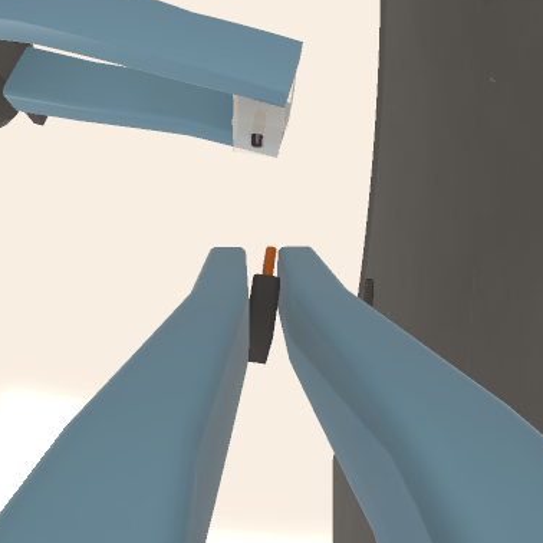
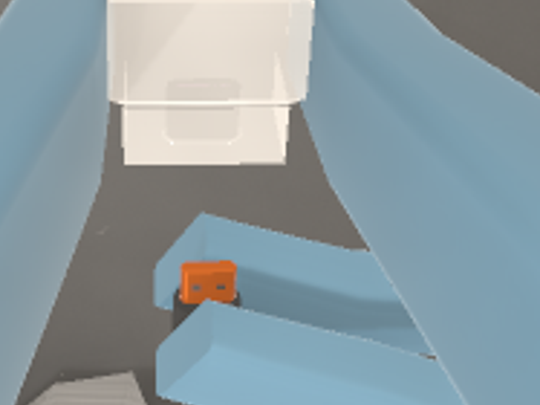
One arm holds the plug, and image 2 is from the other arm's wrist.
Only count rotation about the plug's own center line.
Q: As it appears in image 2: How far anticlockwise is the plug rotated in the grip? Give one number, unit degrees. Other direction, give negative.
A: -0.3
